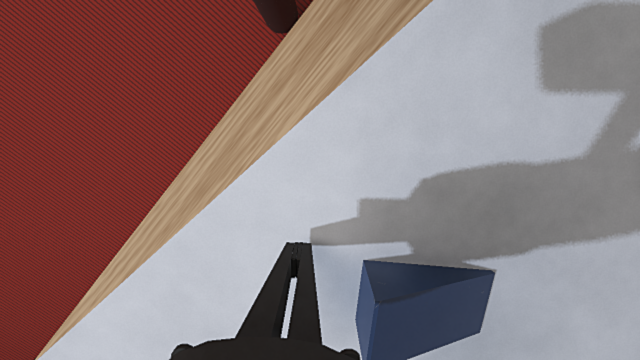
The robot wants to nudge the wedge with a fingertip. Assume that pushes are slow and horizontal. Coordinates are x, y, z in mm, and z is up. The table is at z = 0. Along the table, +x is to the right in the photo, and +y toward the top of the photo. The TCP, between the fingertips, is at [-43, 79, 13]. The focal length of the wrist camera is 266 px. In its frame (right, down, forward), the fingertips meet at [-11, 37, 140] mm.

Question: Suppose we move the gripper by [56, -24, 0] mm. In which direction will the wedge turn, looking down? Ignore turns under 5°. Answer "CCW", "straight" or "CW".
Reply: CW
